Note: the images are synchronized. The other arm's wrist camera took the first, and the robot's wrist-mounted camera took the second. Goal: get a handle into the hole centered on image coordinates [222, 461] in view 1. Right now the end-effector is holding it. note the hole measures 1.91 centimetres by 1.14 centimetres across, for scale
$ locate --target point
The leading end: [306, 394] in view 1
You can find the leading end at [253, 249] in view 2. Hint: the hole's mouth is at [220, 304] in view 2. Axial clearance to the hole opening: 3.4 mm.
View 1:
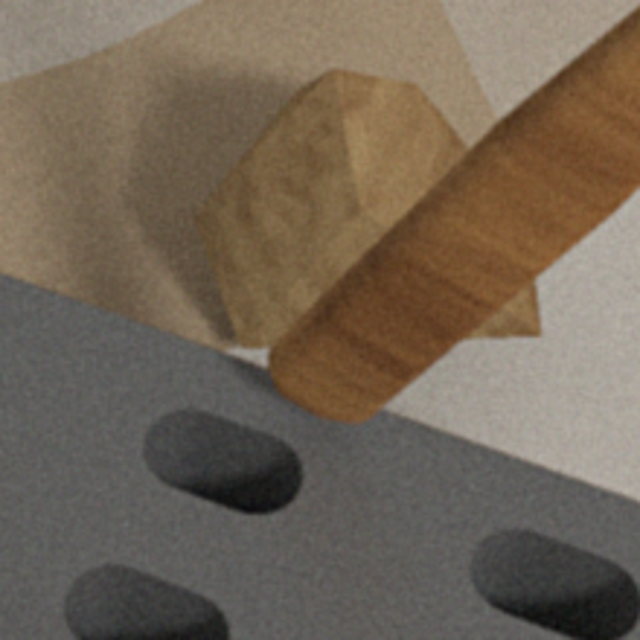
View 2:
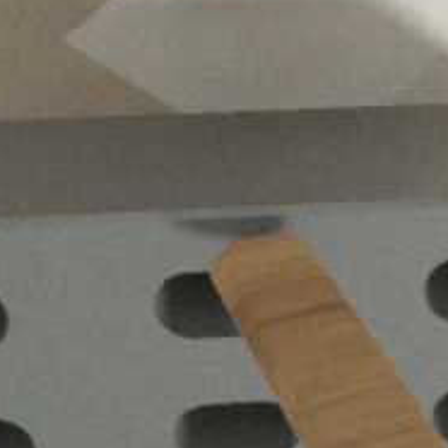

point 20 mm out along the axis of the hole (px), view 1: [236, 365]
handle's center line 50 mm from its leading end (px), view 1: [529, 191]
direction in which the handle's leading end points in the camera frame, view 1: [-0.25, 0.38, 0.89]
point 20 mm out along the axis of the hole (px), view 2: [202, 377]
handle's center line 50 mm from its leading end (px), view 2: [365, 431]
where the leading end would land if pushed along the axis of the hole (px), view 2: [255, 239]
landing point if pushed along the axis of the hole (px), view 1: [303, 410]
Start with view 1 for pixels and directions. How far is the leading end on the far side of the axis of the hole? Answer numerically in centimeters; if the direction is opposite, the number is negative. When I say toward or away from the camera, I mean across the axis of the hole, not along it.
0.9
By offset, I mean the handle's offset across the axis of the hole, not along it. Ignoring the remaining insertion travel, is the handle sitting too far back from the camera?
Yes.
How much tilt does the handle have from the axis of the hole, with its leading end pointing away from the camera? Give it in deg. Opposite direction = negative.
5.0
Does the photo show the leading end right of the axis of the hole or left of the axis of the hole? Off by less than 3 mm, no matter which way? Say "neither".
right
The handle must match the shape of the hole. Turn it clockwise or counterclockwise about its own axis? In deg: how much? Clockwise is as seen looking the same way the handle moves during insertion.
clockwise, 1.0°
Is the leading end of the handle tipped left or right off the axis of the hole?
left
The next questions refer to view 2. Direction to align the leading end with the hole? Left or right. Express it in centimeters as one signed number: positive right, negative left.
-0.3
